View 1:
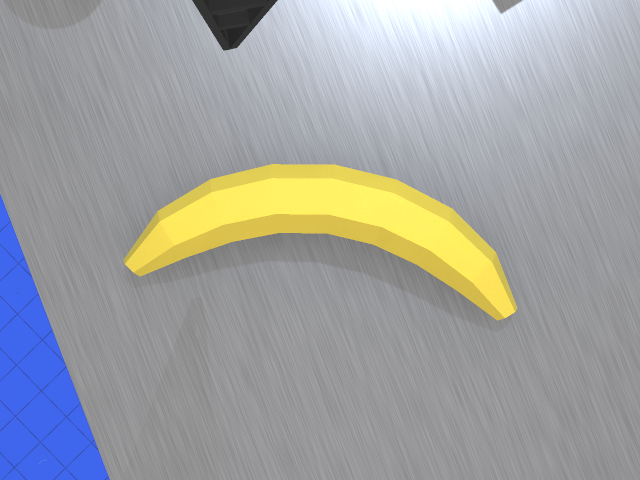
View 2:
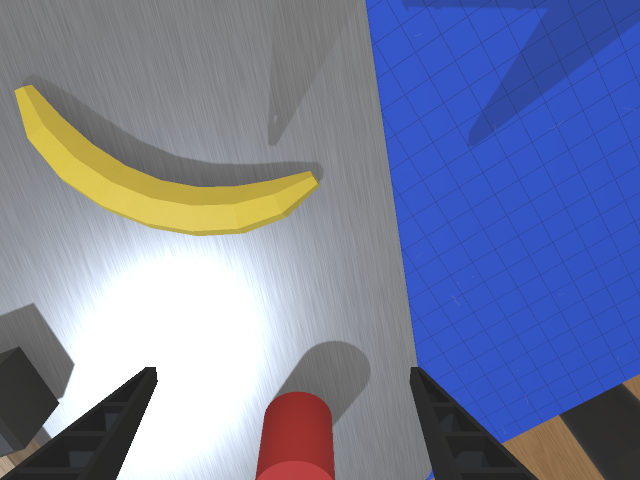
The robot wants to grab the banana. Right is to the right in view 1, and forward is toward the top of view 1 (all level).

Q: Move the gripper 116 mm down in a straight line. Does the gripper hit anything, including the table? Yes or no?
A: Yes
